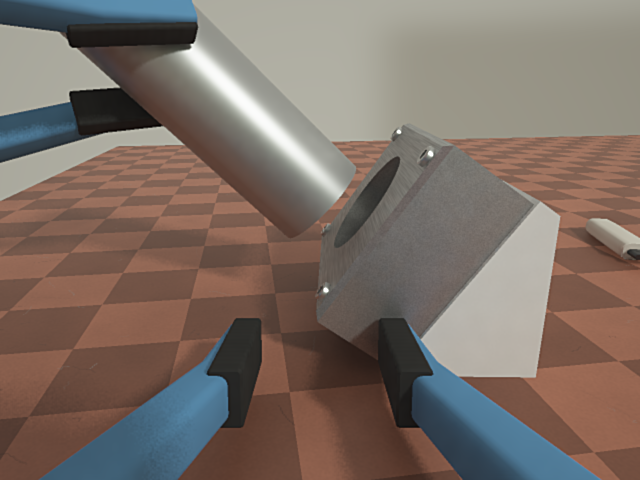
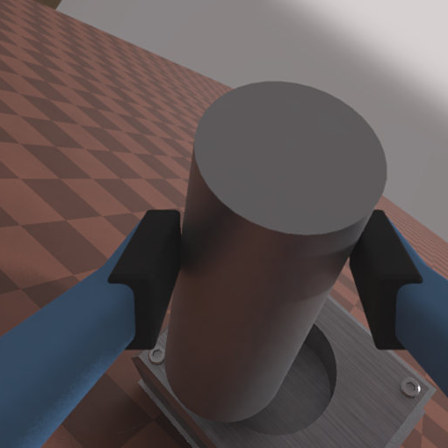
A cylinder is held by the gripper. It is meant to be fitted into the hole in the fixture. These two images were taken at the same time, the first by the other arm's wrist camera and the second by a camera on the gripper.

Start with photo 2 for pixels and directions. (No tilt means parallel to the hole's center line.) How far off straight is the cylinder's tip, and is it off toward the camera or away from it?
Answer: 3°, toward the camera
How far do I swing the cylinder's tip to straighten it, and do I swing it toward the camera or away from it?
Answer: 3°, away from the camera
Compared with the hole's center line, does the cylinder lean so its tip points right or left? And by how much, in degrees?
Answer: 10 degrees left
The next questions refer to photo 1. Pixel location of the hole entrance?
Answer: [365, 202]
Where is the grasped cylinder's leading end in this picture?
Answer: [320, 201]
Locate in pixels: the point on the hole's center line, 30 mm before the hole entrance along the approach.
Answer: [283, 144]
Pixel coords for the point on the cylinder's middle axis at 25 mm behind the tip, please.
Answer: [263, 147]
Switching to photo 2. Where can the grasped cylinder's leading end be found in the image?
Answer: [225, 357]
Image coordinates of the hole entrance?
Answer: [276, 368]
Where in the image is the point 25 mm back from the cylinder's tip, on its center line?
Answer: [238, 315]
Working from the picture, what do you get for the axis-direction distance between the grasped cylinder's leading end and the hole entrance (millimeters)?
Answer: 10.3
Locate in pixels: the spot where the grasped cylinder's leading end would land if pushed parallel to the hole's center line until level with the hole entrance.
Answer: [227, 369]
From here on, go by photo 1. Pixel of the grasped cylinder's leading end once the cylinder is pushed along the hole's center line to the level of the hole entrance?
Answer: [346, 218]
